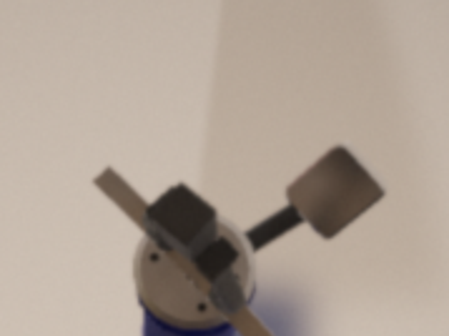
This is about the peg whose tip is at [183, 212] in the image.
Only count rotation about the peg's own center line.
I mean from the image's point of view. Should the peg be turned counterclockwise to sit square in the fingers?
no
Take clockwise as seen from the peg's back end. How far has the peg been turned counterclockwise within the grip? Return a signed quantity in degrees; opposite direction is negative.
-6
